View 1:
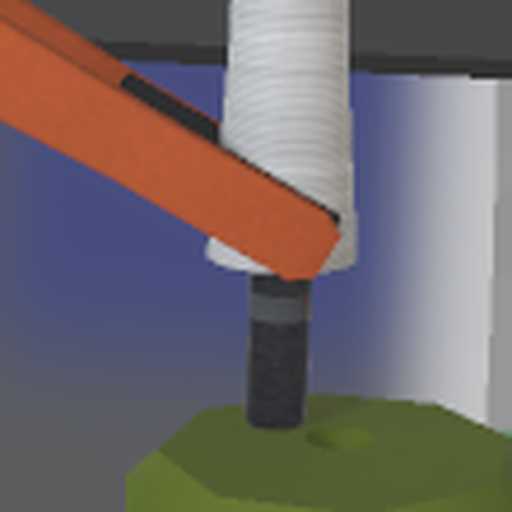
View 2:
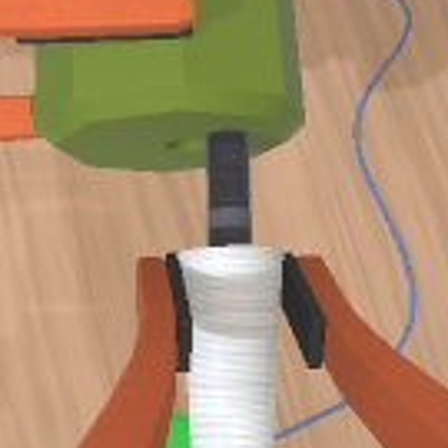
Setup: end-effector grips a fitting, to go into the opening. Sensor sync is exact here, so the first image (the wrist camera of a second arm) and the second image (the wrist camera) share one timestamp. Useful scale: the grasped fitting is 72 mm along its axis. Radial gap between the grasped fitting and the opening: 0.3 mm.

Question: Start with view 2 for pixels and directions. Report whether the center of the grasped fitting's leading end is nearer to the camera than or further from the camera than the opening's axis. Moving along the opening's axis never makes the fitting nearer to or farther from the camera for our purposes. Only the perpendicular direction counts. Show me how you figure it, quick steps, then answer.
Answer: View 2: tip at (227, 135), opening at (187, 145)
View 1: tip at (275, 420), opening at (339, 438)
Let g be the gap along the axis, d the offset away from view 2's camera, and s the offset to the right in view 2
s ≈ 5.2 mm
In view 2 it looks -1.0 mm out along the axis: 0.96 g + 0.26 d - 0.01 s = -1.0
In view 1 it looks -5.8 mm across the axis (right is positive): 0.96 d - 0.28 s = -5.8
Solving: g = 0.2 mm, d = -4.5 mm
Final answer: nearer
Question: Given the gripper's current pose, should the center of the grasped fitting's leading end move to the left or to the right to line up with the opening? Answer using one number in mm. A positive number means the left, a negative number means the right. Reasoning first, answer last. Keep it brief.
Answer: Tip at (227, 135), opening at (187, 145)
Gap along the axis ≈ 0.2 mm
Pushed straight in, it lands at (227, 133)
Its miss has a component of 40.0 px to the right
Scale that way ≈ 7.72 px/mm
Offset = 40.0 / 7.72 = 5.2 mm
Final answer: +5.2
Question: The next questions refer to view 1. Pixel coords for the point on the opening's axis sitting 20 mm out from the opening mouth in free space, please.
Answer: (345, 213)
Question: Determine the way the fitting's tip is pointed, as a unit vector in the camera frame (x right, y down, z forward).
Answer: [-0.02, 1.00, 0.06]
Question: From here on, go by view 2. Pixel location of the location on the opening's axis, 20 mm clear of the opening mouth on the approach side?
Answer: (194, 294)
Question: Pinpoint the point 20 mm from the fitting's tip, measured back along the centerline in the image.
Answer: (230, 290)
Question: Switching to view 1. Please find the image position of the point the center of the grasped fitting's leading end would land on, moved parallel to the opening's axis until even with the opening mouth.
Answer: (275, 423)
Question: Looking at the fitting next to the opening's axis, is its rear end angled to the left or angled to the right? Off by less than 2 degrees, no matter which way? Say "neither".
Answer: neither
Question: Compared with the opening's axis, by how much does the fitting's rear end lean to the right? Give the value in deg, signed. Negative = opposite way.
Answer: +1
